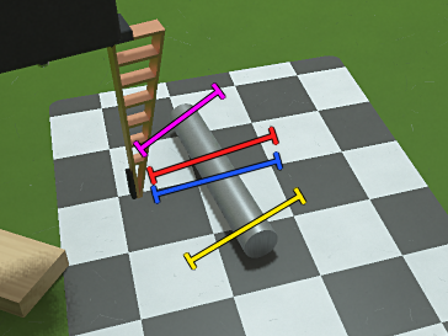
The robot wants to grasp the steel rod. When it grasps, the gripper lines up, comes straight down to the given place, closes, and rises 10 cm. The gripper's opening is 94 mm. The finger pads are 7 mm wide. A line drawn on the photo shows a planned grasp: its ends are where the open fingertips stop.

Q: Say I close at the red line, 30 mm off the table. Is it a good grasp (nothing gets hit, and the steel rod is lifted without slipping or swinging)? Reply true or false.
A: false
